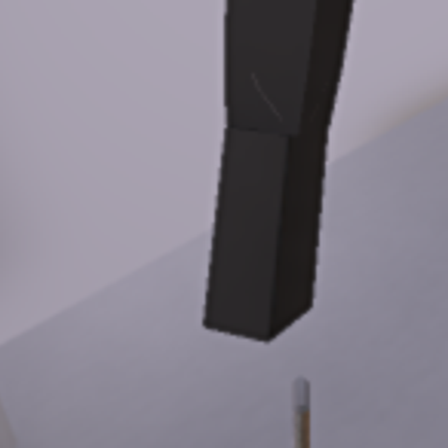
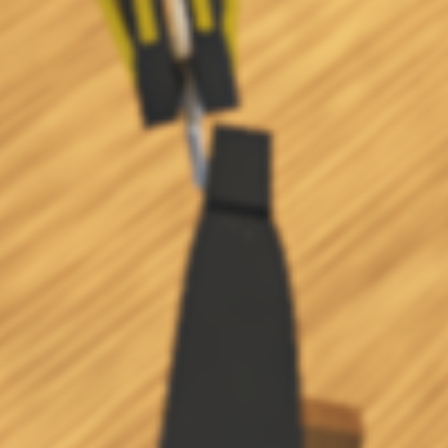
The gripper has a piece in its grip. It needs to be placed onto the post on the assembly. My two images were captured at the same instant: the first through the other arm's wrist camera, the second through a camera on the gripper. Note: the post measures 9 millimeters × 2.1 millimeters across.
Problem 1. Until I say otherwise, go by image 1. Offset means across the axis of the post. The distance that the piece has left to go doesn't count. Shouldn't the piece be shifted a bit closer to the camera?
Yes
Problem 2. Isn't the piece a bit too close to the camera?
No
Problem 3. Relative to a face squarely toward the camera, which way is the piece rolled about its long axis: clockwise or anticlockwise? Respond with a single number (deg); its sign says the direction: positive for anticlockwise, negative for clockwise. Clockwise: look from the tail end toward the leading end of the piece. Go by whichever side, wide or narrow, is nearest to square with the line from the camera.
-20
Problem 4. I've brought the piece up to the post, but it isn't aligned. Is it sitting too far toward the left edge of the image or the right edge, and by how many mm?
The left edge, 4.9 mm
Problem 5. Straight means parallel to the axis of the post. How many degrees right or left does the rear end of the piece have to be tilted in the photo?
6° left.
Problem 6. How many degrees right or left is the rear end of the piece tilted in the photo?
6° right.
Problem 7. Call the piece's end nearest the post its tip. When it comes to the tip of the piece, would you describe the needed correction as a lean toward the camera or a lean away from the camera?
Away
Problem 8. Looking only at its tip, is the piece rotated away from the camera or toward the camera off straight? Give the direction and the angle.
Toward the camera, 2°
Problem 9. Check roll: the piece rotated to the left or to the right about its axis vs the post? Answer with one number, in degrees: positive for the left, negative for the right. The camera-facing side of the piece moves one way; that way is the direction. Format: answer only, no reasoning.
19
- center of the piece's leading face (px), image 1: [260, 318]
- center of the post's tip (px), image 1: [300, 390]
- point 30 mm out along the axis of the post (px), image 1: [300, 127]
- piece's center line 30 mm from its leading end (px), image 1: [285, 65]
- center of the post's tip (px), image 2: [196, 159]
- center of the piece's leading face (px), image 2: [234, 181]
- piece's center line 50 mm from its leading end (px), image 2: [224, 415]
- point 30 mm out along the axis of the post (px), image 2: [207, 258]
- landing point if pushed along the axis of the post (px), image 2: [230, 159]
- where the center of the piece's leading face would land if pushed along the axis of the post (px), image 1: [259, 386]
